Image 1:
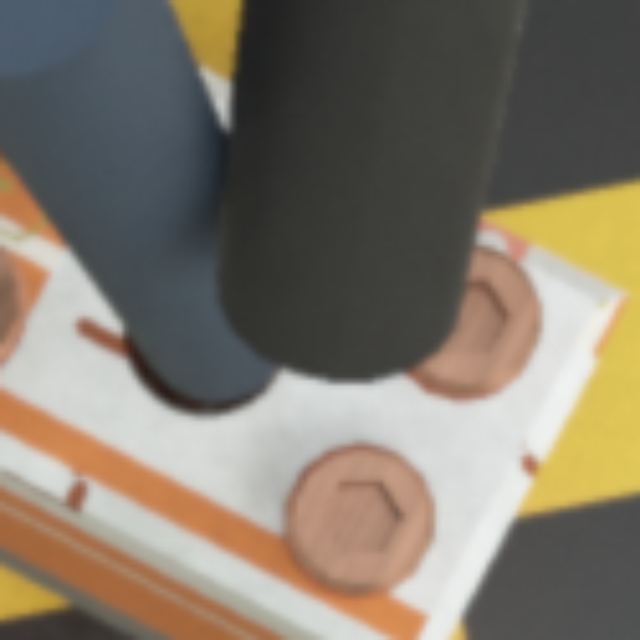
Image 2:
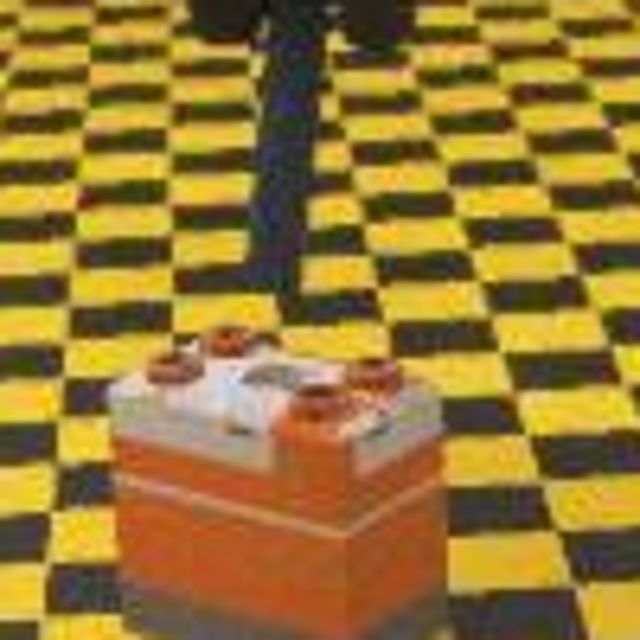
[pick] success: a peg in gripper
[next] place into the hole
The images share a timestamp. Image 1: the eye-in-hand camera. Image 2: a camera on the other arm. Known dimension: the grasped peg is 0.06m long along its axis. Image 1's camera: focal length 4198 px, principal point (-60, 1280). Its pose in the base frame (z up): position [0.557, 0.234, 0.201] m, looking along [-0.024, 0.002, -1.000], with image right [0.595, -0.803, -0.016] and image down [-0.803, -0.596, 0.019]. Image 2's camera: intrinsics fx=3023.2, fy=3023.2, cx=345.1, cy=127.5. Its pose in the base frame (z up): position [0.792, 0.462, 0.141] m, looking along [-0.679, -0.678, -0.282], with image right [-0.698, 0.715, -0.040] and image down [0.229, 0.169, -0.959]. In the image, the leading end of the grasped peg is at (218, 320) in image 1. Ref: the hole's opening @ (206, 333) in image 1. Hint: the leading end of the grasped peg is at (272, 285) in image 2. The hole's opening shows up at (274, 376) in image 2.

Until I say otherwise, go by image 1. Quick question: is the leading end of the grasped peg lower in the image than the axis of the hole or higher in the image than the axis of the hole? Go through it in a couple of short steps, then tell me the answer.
Tip at (218, 320), hole at (206, 333)
Gap along the axis ≈ 9.5 mm
Pushed straight in, it lands at (206, 369)
Its miss has a component of 35.5 px toward the bottom of the picture
Scale that way ≈ 24.49 px/mm
Offset = 35.5 / 24.49 = 1.4 mm
Answer: lower

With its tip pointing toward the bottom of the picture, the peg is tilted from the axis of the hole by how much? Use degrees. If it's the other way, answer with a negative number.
-3

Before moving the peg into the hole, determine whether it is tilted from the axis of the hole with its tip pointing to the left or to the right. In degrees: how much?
right, 8 deg
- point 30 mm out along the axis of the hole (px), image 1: (249, 150)
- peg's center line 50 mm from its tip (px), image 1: (58, 34)
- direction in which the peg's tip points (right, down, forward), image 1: [0.15, -0.07, 0.99]
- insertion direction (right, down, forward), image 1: [0.02, -0.02, 1.00]
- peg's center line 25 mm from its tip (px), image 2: (295, 50)
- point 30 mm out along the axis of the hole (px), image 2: (260, 98)
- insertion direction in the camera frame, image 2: [0.04, 0.96, 0.28]
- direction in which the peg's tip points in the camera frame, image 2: [-0.10, 0.96, 0.25]
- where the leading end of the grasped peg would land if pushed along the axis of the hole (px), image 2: (276, 371)

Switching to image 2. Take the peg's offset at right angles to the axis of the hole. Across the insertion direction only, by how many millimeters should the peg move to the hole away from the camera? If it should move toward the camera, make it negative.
-1.4 mm

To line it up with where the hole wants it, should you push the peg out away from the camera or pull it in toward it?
Pull in

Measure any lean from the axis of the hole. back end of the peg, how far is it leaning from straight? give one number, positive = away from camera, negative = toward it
+2°
